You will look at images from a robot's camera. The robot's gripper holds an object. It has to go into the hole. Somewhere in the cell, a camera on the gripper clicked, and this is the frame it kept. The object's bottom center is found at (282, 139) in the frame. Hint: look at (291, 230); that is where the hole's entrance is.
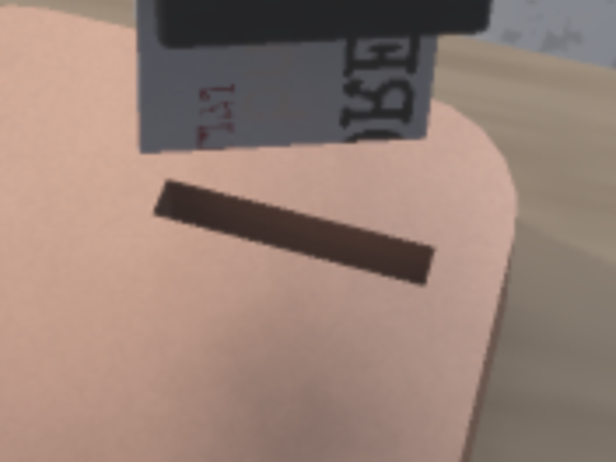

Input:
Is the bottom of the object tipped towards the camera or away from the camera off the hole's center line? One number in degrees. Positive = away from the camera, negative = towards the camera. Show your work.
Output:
Bottom at (282, 139)
10 mm back along its center line: (286, 46)
If it were straight, that would be at (276, 68)
The difference has a component of 22.8 px away from the camera
At about 10.13 px/mm, that's 22.8 / 10.13 = 2.3 mm
Its rear end leans asin(2.3 / 10) = 13° that way, so its bottom points towards the camera
=> -13
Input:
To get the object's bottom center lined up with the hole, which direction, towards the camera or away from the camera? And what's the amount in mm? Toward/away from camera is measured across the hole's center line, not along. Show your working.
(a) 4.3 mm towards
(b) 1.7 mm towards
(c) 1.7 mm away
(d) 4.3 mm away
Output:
Bottom at (282, 139), hole at (291, 230)
Gap along the axis ≈ 17.5 mm
Pushed straight in, it lands at (290, 247)
Its miss has a component of 16.6 px towards the camera
Scale that way ≈ 9.63 px/mm
Offset = 16.6 / 9.63 = 1.7 mm
=> c
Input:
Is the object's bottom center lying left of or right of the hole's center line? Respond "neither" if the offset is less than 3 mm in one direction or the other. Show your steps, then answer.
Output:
Bottom at (282, 139), hole at (291, 230)
Gap along the axis ≈ 17.5 mm
Pushed straight in, it lands at (290, 247)
Its miss has a component of 2.5 px left
Scale that way ≈ 10.91 px/mm
Offset = 2.5 / 10.91 = 0.2 mm
=> neither
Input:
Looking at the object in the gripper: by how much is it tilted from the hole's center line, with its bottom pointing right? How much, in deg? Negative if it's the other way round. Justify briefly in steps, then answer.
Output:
Bottom at (282, 139)
10 mm back along its center line: (286, 46)
If it were straight, that would be at (276, 68)
The difference has a component of 11.4 px right
At about 12.59 px/mm, that's 11.4 / 12.59 = 0.9 mm
Its rear end leans asin(0.9 / 10) = 5° that way, so its bottom points left
=> -5
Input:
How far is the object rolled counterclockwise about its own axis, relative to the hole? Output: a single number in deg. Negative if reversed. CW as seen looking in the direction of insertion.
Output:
24
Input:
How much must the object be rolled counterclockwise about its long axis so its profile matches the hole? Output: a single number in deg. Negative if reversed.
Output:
-24
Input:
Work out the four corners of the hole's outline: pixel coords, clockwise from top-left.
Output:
(166, 178), (435, 247), (425, 286), (151, 215)
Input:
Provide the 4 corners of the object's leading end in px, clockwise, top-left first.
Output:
(137, 138), (421, 123), (426, 140), (139, 155)
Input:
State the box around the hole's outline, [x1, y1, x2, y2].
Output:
[151, 178, 435, 286]
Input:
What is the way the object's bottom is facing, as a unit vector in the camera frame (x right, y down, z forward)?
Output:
[0.00, 0.83, 0.55]
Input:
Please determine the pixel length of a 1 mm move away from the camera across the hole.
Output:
9.6
